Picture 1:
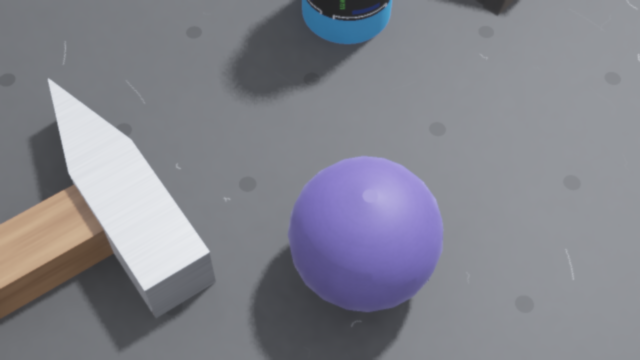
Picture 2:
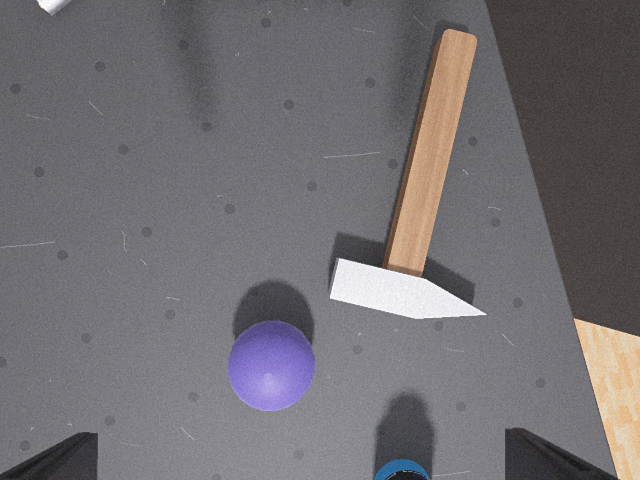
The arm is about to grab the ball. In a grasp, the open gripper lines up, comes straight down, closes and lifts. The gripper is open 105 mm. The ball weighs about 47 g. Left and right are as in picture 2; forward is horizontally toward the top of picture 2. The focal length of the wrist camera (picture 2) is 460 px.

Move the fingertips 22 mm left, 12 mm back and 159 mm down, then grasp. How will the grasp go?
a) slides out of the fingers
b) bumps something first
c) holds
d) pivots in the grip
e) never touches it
c

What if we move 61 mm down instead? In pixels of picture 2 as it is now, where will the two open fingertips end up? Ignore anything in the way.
[168, 390] and [437, 388]
